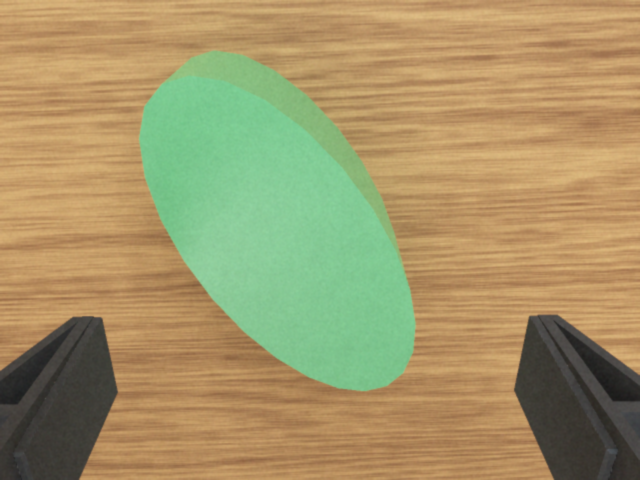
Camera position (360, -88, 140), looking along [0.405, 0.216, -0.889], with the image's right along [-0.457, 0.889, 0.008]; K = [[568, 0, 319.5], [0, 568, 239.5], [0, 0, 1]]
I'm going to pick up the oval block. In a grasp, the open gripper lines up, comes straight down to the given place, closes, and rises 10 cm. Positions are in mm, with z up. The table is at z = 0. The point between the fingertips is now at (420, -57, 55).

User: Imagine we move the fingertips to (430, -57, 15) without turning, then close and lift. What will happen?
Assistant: It's held firmly, and lifts cleanly.
